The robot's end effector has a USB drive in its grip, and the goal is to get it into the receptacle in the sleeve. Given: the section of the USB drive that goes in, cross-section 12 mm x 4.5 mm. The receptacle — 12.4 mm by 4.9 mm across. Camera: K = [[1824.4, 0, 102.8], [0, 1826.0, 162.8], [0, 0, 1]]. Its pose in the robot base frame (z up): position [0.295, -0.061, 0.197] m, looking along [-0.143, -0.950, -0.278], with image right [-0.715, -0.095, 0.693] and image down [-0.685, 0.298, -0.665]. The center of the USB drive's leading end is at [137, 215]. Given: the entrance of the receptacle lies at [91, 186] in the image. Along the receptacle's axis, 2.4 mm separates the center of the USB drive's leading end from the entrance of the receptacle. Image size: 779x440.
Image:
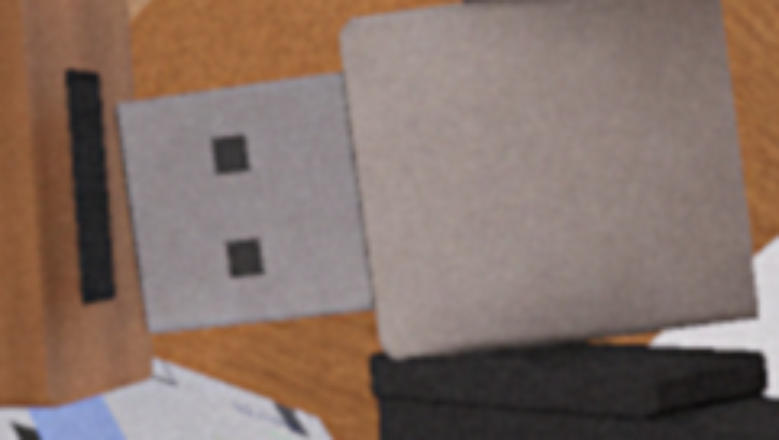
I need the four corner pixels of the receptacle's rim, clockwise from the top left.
[64, 67], [100, 71], [116, 299], [80, 306]

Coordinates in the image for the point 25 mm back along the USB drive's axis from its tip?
[629, 154]

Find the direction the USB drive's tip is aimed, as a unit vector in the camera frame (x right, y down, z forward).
[-0.96, 0.13, 0.23]

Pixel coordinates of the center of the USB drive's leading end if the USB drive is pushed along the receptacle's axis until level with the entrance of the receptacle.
[95, 218]

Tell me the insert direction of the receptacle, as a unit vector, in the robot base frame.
[0.55, -0.26, -0.79]

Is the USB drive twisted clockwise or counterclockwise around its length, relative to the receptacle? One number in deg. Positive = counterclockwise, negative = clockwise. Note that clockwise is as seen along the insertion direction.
5

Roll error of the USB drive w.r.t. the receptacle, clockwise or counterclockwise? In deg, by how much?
Counterclockwise, 5 degrees

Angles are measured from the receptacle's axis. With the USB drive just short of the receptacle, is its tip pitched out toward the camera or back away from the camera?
Out toward the camera

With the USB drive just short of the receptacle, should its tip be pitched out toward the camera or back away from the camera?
Back away from the camera

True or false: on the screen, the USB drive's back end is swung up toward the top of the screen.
True

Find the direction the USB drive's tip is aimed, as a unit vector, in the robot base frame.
[0.57, -0.09, -0.82]

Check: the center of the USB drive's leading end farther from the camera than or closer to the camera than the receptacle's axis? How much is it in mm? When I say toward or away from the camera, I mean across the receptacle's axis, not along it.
Farther, 0.3 mm

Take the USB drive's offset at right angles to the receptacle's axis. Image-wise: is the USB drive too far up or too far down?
Too far down
